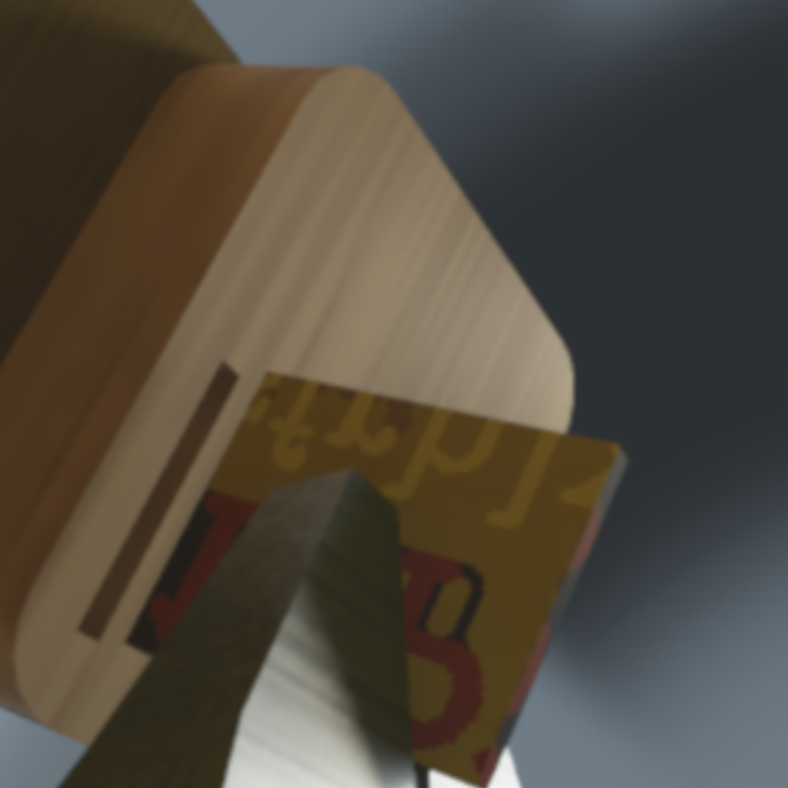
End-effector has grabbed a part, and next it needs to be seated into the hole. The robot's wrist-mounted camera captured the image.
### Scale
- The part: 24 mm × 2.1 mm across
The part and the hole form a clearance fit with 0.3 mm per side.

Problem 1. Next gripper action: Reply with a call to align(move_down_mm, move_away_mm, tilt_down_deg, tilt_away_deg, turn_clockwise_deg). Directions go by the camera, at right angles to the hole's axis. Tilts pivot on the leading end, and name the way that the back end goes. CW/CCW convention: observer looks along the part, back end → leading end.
align(0.2, -0.1, 0, -1, 0)
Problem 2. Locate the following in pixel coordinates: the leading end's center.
[203, 507]
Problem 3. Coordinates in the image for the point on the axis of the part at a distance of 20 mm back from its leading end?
[407, 569]
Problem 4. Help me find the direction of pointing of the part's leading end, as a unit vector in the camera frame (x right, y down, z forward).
[-0.81, -0.20, 0.55]
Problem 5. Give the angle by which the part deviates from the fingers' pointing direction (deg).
63°
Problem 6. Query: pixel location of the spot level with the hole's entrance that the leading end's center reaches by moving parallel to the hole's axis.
[163, 495]
